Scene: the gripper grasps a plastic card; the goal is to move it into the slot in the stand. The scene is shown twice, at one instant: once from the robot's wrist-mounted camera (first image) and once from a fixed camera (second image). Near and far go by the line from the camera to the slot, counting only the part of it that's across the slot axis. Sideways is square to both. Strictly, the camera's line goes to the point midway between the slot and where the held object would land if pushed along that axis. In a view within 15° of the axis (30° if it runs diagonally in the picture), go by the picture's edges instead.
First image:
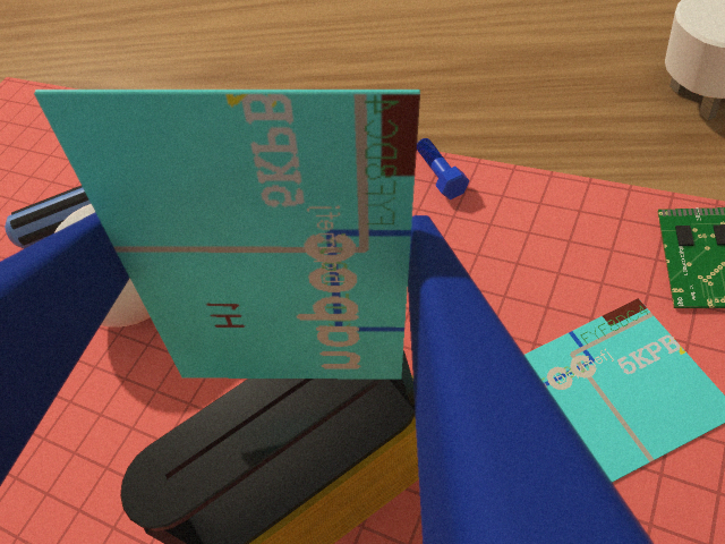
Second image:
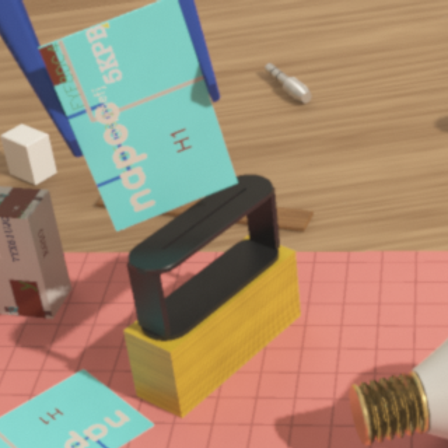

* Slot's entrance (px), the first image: (258, 413)
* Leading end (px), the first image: (291, 377)
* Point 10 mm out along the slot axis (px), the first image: (245, 397)
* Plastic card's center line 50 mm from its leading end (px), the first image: (263, 251)
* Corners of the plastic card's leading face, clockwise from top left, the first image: (188, 375), (395, 376), (395, 379), (188, 378)
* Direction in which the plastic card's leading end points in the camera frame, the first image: [0.01, 0.59, 0.81]
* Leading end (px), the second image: (177, 206)
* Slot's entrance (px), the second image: (205, 217)
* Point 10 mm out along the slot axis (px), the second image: (202, 197)
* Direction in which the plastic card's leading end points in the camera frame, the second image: [0.23, 0.71, 0.66]
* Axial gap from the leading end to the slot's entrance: 11.0 mm
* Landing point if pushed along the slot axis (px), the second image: (180, 229)
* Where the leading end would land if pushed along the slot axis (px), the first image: (303, 396)

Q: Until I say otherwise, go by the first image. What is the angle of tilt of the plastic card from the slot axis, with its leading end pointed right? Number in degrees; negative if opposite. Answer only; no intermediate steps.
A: -8

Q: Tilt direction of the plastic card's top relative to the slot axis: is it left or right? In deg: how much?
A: Right, 8°

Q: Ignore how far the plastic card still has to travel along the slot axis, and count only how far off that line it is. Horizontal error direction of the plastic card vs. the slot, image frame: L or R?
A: R

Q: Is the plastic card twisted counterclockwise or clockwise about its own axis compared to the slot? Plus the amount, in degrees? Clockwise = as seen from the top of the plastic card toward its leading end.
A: Clockwise, 34°

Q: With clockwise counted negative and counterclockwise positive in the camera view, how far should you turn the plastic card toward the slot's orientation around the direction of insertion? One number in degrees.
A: +34°
